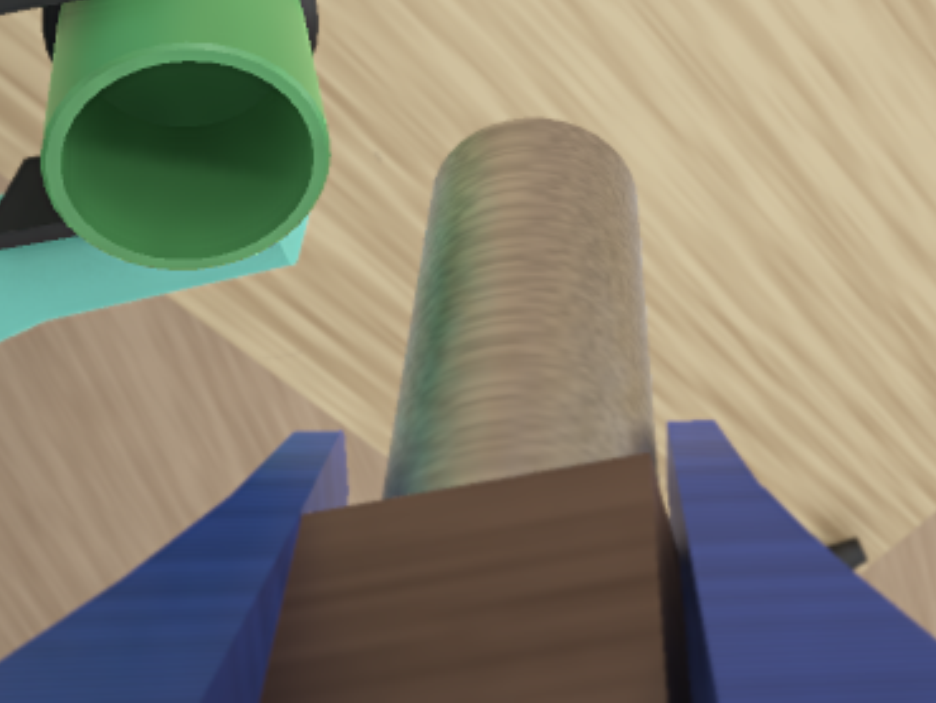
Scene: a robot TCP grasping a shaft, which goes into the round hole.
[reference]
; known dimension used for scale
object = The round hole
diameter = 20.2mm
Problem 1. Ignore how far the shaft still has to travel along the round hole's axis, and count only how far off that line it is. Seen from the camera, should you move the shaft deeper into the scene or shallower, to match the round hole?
Shallower
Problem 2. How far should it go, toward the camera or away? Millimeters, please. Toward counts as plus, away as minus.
+11 mm
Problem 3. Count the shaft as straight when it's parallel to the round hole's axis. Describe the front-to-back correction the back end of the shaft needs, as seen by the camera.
Leaning away from the camera
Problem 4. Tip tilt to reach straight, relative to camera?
2.6° toward the camera.
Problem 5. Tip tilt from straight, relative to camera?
2.6° away from the camera.
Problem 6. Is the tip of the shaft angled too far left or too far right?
Too far right
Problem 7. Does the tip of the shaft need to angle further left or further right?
Further left
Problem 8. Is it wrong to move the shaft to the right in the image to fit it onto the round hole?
Yes
